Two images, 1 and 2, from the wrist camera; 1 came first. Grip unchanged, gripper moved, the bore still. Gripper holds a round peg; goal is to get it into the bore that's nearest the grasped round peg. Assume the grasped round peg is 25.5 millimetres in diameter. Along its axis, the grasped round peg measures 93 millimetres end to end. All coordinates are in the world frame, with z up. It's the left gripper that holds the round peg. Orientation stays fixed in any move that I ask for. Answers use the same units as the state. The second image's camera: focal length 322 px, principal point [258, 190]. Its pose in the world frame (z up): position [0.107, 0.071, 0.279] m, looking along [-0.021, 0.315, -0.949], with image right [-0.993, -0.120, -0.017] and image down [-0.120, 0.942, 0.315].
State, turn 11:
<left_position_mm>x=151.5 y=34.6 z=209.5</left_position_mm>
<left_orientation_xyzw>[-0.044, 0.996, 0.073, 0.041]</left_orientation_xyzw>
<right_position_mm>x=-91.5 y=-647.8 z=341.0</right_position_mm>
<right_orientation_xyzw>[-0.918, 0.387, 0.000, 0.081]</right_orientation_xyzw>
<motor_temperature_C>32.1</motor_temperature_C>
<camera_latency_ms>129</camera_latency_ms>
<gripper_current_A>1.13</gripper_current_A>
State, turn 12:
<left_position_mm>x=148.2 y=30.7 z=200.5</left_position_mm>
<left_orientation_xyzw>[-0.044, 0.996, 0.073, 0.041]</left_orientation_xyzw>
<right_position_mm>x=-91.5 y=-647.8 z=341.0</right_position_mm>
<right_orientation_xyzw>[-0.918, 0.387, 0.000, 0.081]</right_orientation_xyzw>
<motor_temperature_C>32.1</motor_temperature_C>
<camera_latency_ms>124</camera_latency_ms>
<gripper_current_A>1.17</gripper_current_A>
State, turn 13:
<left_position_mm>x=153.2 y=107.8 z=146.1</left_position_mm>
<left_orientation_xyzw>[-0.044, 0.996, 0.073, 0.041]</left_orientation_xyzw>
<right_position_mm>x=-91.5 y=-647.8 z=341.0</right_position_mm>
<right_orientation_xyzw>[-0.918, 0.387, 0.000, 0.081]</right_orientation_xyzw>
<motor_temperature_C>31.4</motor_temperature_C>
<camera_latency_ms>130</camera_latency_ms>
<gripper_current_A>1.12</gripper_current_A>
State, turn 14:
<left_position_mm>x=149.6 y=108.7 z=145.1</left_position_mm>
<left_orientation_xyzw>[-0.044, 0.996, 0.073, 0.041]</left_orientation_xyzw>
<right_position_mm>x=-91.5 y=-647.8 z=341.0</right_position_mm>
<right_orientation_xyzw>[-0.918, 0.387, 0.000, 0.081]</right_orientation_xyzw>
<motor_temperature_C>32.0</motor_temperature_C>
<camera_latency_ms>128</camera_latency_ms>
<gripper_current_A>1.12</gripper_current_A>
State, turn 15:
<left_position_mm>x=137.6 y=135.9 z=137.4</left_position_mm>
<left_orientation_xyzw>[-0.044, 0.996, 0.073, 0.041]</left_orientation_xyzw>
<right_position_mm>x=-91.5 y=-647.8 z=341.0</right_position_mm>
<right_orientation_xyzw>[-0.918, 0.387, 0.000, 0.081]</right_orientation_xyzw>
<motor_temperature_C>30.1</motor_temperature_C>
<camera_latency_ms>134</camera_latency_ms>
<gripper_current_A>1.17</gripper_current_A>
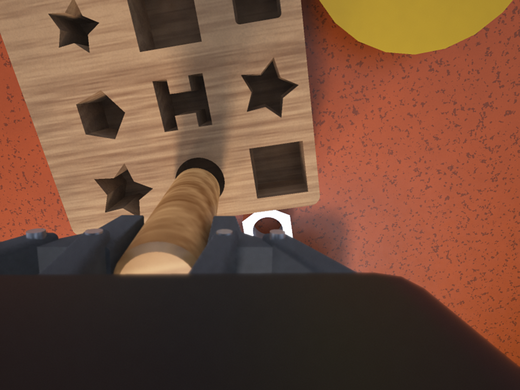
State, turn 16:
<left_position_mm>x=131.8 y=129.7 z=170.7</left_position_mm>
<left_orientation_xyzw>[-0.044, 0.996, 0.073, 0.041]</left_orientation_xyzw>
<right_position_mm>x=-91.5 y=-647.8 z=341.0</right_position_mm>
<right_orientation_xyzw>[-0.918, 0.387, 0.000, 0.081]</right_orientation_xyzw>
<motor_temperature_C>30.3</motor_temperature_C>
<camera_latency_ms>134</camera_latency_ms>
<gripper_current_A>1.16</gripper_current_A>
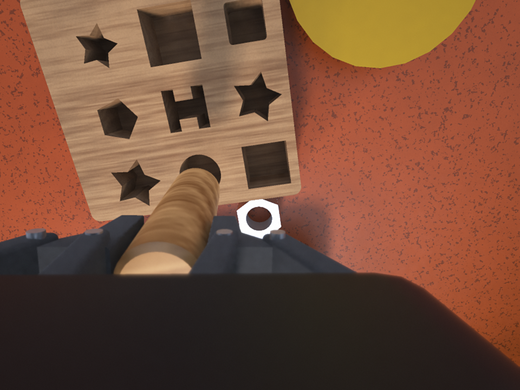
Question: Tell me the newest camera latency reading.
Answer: 134 ms

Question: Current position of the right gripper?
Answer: x=-91.5 y=-647.8 z=341.0

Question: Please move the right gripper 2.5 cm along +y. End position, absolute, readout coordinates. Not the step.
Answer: x=-91.5 y=-622.8 z=341.0

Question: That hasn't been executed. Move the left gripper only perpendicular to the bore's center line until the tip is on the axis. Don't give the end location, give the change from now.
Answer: x=4.6 y=1.7 z=0.0
